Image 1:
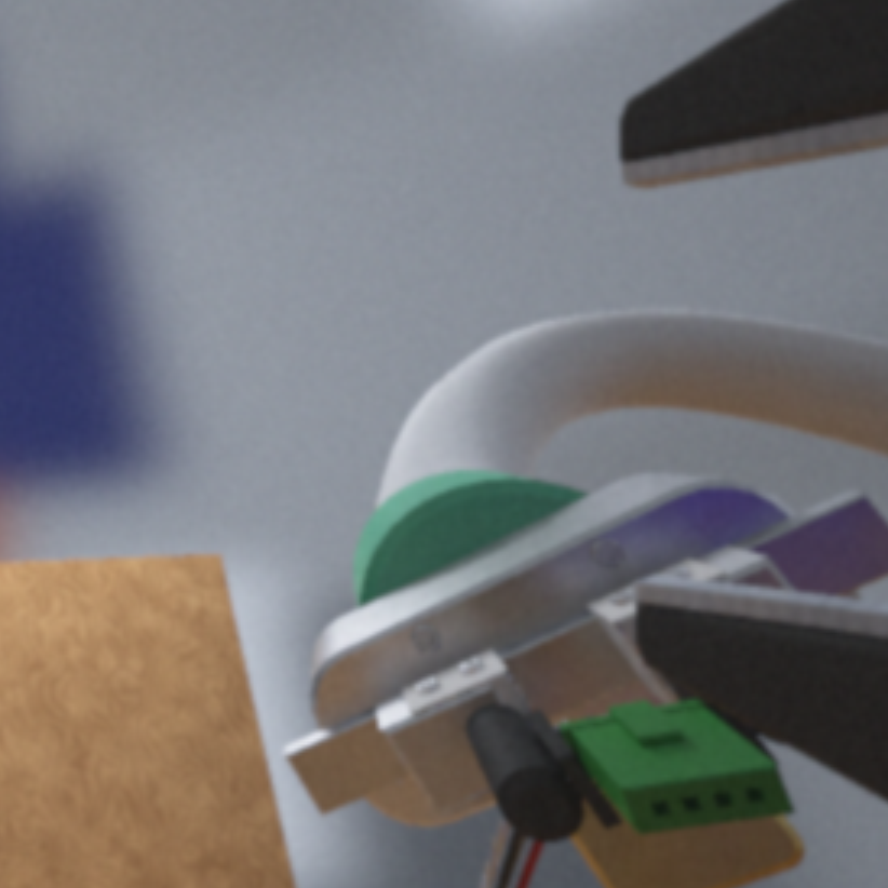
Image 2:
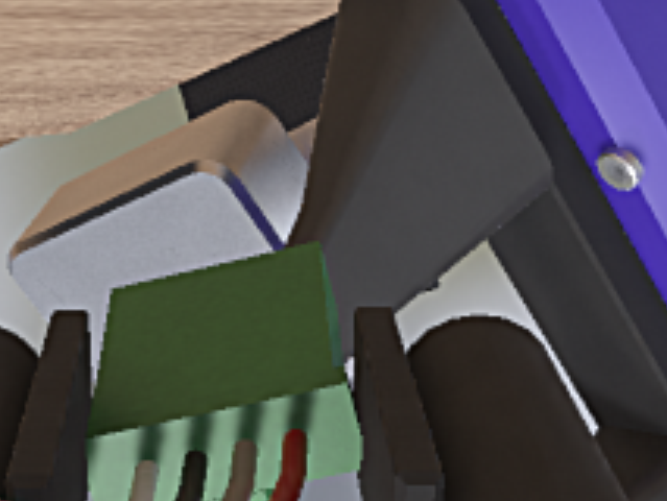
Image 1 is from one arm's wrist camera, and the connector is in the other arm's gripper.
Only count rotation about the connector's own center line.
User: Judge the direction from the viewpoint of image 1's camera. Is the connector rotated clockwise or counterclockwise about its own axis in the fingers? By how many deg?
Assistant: Clockwise, 14 degrees
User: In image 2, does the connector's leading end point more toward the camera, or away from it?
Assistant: Away
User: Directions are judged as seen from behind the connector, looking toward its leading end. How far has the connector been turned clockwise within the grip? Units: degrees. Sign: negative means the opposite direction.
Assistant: -14
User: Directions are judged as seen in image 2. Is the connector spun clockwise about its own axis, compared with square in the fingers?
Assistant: No
